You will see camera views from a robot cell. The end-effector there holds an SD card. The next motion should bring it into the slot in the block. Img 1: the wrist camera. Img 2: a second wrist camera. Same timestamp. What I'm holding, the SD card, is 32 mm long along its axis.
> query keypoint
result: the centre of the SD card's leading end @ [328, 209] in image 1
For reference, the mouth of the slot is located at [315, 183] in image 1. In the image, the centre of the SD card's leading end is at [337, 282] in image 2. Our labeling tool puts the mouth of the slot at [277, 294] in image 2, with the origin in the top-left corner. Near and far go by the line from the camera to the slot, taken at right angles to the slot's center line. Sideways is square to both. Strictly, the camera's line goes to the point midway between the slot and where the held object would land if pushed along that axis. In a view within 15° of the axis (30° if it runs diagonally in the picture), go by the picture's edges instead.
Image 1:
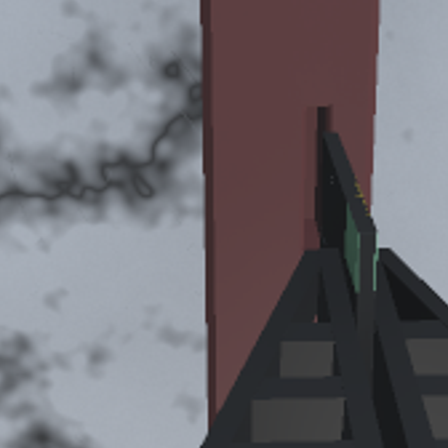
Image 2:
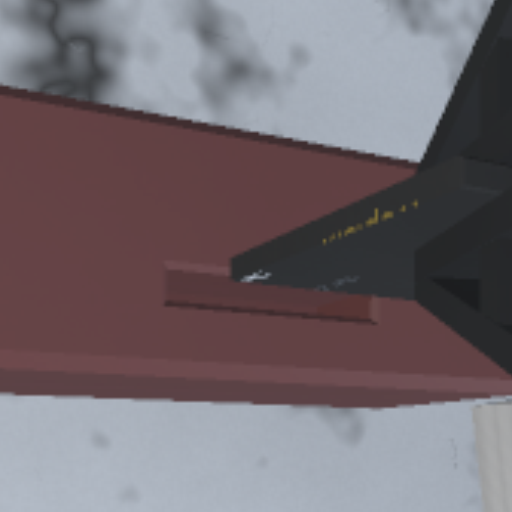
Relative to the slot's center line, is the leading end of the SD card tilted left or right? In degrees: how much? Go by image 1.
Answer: 0 degrees
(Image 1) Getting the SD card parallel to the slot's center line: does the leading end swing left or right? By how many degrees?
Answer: 0 degrees
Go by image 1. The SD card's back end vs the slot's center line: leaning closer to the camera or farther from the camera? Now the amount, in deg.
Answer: Closer, 2 degrees
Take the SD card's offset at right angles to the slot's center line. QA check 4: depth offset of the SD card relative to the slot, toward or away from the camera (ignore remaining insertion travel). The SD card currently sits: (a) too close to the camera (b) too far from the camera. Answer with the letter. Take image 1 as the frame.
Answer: a
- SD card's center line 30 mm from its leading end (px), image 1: [361, 324]
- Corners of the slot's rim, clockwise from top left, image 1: [306, 108], [327, 107], [323, 254], [303, 254]
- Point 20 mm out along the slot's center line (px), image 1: [332, 245]
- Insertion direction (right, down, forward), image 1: [-0.01, -0.28, 0.96]
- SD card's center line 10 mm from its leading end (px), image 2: [400, 261]
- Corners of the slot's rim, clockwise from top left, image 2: [169, 267], [374, 289], [374, 318], [169, 299]
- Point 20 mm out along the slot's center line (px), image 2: [383, 257]
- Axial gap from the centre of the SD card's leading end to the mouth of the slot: 11.0 mm
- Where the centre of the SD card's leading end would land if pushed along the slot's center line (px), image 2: [284, 300]
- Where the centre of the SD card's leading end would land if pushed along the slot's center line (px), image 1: [318, 178]
